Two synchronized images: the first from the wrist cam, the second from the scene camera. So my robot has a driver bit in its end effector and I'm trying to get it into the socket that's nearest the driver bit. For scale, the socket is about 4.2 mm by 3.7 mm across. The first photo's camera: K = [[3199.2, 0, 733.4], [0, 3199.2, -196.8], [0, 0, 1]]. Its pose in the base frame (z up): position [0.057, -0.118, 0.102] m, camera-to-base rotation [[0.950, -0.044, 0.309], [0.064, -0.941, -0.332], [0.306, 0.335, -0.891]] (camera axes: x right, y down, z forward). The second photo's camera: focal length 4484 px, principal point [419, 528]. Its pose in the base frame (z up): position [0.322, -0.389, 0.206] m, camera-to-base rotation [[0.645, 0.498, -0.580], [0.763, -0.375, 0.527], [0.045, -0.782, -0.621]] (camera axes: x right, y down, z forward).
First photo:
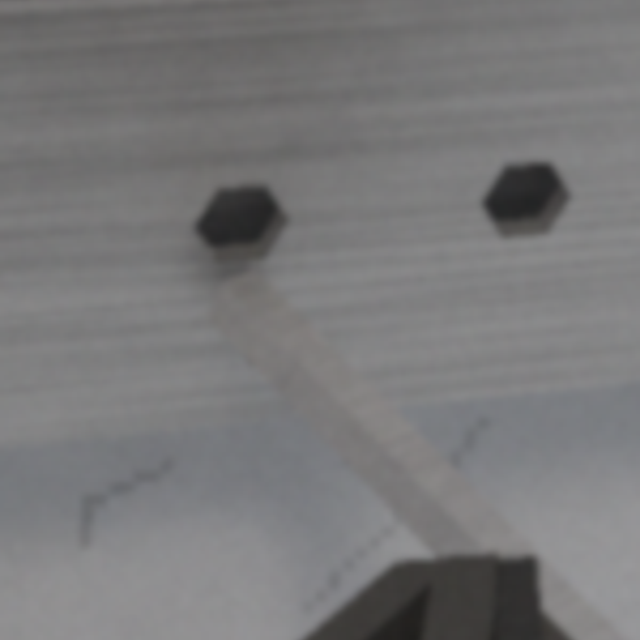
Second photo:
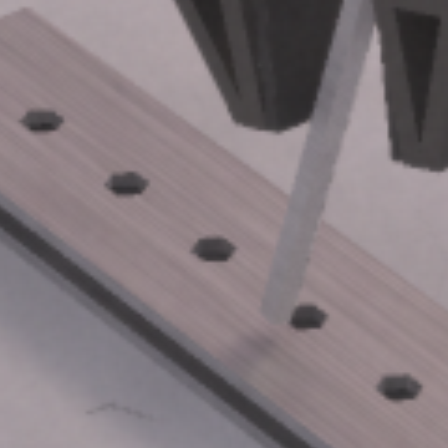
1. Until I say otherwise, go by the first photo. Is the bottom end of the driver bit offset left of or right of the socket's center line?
Left
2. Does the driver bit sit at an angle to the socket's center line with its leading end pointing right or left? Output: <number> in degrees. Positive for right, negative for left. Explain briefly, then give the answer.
Leading end at [238, 301]
20 mm back along its center line: [480, 548]
If it were straight, that would be at [327, 551]
The difference has a component of 146.1 px right
At about 26.43 px/mm, that's 146.1 / 26.43 = 5.5 mm
Its rear end leans asin(5.5 / 20) = 16° that way, so its leading end points left
So: -16
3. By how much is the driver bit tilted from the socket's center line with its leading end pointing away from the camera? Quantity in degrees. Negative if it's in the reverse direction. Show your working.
Leading end at [238, 301]
20 mm back along its center line: [480, 548]
If it were straight, that would be at [327, 551]
The difference has a component of 70.4 px away from the camera
At about 21.65 px/mm, that's 70.4 / 21.65 = 3.3 mm
Its rear end leans asin(3.3 / 20) = 9° that way, so its leading end points toward the camera
So: -9
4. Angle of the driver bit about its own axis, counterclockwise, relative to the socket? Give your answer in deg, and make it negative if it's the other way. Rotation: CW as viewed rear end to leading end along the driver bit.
6
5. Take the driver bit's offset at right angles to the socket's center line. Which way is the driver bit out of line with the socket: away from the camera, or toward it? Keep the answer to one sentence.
It is out of line away from the camera.
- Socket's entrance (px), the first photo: [241, 224]
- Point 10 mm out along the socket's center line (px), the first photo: [282, 334]
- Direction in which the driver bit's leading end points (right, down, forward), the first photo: [-0.58, -0.37, 0.72]
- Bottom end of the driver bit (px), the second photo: [276, 312]
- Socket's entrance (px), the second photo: [304, 317]
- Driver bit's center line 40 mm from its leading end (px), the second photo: [360, 11]
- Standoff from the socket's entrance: 1.6 mm
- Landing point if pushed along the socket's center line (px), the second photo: [276, 326]
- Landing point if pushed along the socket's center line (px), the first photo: [232, 284]
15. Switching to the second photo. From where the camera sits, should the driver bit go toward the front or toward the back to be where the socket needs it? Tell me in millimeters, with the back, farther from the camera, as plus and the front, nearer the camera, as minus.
+1.6 mm
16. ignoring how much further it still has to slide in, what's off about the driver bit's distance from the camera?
it's too close
